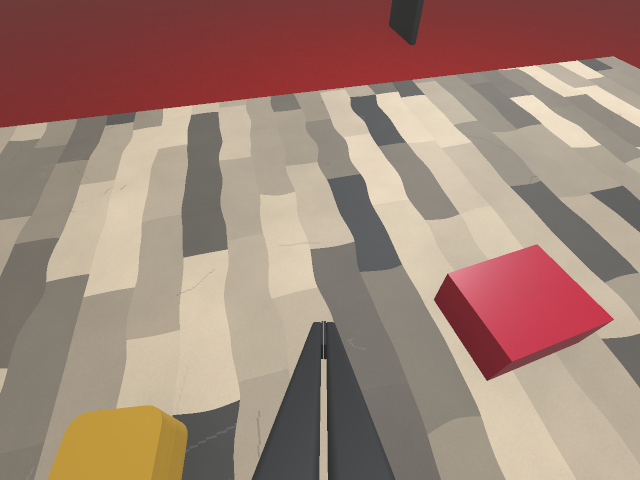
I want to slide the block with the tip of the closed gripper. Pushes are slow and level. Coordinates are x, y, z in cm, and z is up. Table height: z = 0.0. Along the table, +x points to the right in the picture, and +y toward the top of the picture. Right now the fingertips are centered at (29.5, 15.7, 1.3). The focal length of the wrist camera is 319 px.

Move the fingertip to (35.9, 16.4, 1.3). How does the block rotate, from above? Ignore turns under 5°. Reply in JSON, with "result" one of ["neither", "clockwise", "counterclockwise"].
{"result": "neither"}

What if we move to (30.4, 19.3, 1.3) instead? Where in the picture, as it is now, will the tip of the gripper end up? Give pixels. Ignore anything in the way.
(341, 252)

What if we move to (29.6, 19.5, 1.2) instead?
(325, 250)
